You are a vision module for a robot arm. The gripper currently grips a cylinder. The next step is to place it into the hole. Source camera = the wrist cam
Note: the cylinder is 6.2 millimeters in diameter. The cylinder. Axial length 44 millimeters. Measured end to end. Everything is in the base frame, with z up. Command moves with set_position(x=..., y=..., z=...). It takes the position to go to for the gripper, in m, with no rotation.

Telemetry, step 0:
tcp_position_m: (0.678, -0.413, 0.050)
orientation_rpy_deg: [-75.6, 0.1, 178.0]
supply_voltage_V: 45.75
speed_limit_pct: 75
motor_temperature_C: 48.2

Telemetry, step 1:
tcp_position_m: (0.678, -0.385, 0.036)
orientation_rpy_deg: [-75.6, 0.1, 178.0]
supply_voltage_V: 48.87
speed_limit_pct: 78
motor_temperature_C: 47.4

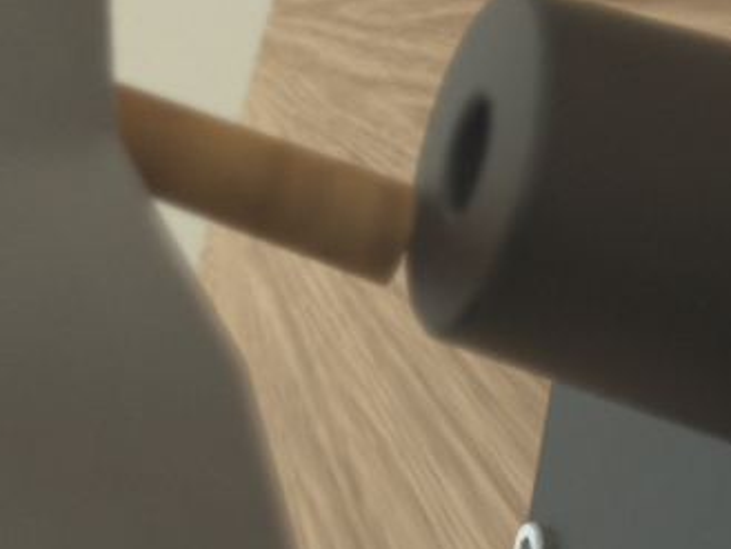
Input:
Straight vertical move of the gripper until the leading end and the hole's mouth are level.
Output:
set_position(x=0.678, y=-0.385, z=0.036)

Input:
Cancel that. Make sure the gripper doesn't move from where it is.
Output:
set_position(x=0.678, y=-0.385, z=0.036)
